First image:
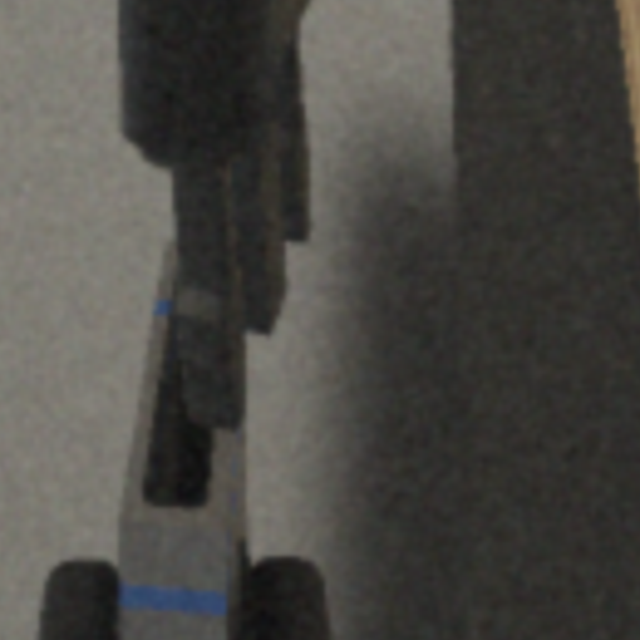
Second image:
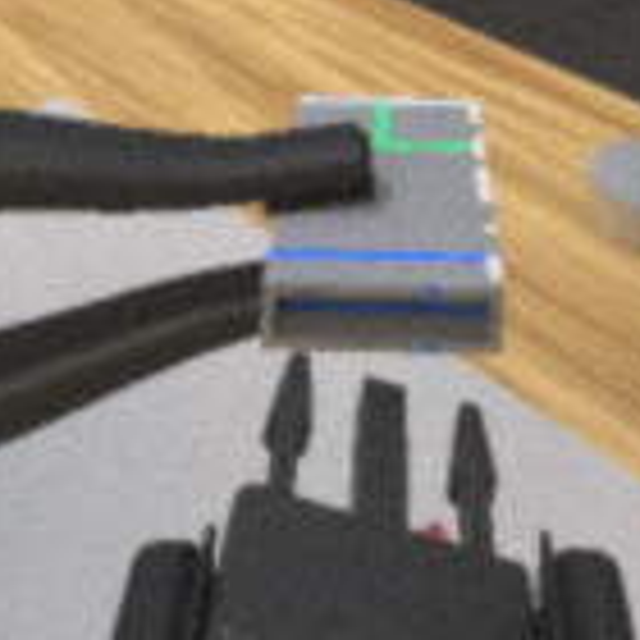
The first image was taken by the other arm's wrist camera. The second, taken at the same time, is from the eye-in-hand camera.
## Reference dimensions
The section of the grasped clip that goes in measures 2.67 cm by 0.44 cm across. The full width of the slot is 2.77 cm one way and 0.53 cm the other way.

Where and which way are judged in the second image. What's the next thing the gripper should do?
Tilt the grasped clip's rear end 3.1° away from the camera, pivoting on its tip. Roll it 14.3° counterclockwise, as seen from its rear end. Shift the grasped clip 6 mm towards the camera. Then push it straight in.

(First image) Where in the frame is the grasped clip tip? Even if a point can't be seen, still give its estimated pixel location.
x=255, y=313

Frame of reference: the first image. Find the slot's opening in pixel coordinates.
x=191, y=362

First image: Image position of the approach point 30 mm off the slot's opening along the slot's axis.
x=186, y=39

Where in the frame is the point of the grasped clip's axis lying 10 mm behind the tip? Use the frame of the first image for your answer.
x=248, y=206

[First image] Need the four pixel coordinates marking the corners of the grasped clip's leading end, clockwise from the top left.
x=269, y=218, x=312, y=226, x=238, y=433, x=185, y=420

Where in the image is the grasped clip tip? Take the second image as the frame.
x=381, y=396

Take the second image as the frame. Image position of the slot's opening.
x=383, y=319

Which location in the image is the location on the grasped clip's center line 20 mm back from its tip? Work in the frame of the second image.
x=377, y=531

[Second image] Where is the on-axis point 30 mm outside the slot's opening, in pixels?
x=377, y=526

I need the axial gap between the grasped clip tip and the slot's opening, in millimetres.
5

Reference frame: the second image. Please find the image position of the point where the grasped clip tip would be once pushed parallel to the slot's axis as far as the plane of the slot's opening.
x=382, y=367

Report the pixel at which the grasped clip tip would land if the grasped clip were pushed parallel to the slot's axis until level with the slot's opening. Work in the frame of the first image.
x=256, y=366
